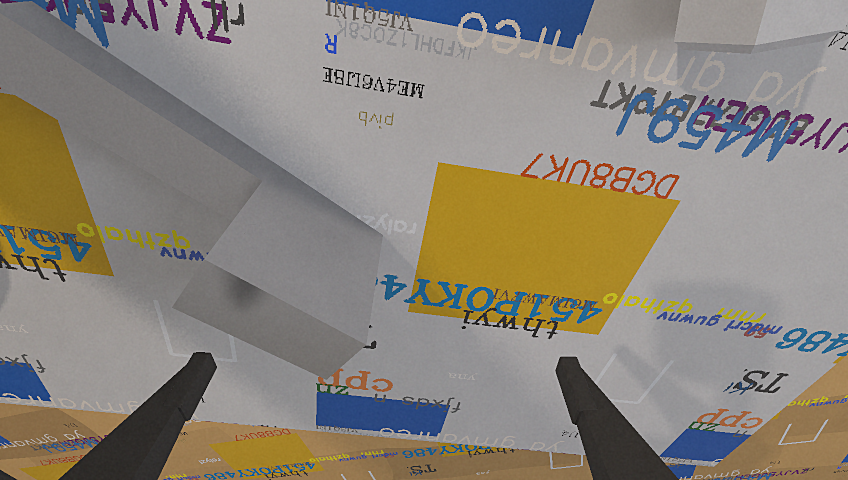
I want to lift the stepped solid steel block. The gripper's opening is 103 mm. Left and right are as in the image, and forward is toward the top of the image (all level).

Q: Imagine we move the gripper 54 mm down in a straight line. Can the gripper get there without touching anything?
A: No.
